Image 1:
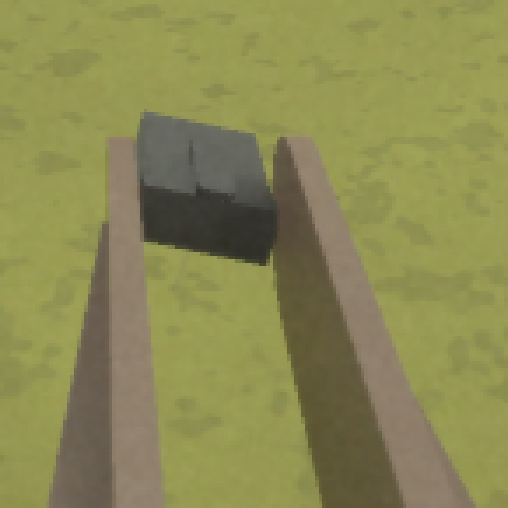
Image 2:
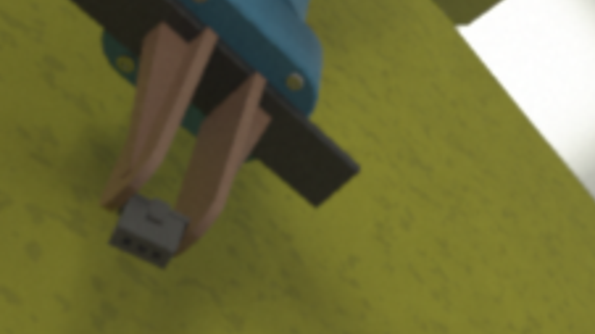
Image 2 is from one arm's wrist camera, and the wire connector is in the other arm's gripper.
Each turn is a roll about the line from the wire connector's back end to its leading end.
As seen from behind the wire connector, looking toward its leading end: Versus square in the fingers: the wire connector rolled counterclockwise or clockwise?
clockwise

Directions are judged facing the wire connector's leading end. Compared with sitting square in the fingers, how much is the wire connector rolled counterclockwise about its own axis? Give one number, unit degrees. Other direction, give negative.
14

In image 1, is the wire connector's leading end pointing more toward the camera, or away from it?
away
